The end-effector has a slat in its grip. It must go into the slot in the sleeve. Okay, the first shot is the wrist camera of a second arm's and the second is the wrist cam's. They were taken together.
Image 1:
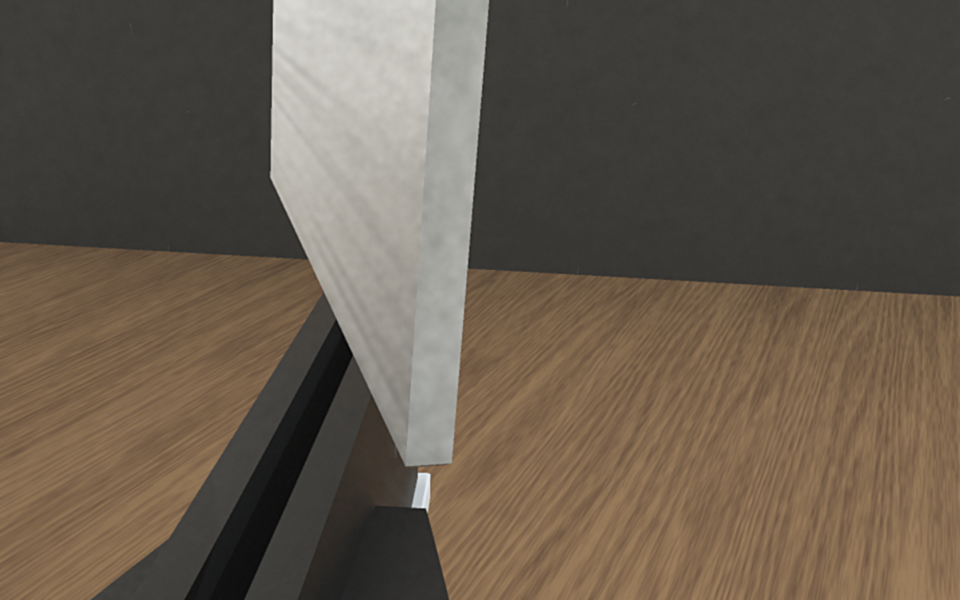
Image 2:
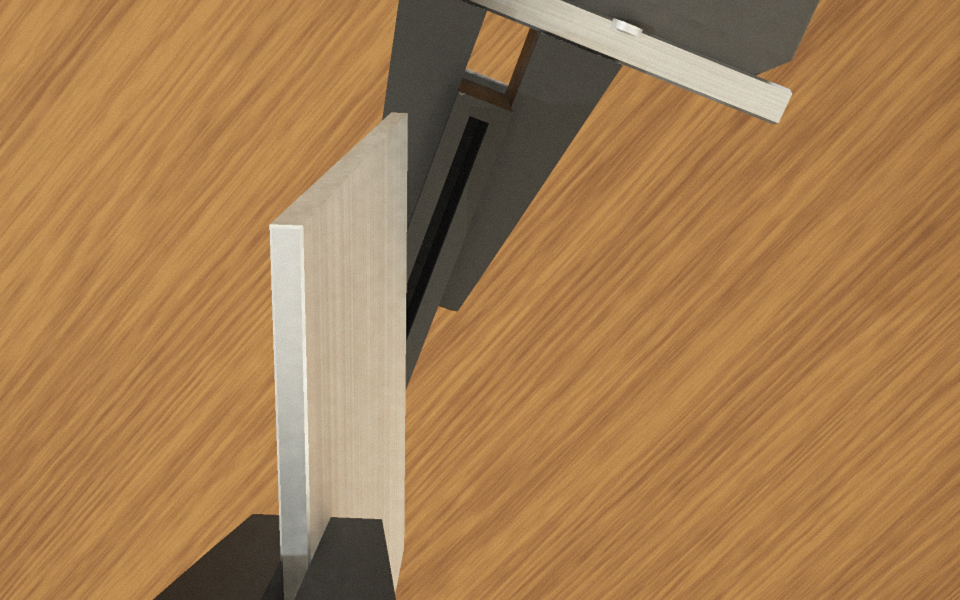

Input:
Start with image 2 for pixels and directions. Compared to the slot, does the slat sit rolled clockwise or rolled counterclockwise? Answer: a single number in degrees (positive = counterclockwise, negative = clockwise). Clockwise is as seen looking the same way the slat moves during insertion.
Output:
19

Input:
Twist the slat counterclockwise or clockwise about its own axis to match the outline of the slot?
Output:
clockwise

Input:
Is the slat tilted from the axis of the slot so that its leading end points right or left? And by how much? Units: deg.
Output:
right, 2 degrees

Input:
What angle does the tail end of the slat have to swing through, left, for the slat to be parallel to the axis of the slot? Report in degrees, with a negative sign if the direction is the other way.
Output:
-2

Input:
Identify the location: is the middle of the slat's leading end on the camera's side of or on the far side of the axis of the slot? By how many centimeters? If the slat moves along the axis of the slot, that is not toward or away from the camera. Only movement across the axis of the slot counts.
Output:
0.0 cm

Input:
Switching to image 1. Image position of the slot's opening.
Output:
[327, 370]

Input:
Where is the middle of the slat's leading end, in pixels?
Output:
[325, 267]

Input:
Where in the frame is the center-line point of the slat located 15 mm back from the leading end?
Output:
[332, 79]

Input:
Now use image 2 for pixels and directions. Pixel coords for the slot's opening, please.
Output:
[401, 325]

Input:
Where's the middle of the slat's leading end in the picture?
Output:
[398, 344]

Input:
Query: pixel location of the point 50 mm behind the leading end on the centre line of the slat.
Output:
[345, 506]

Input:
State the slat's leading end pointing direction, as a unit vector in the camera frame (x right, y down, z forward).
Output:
[0.03, -0.29, 0.96]

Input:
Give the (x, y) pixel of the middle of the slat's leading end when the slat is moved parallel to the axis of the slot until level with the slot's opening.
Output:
[401, 325]

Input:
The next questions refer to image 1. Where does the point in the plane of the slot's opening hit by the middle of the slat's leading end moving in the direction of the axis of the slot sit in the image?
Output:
[327, 371]
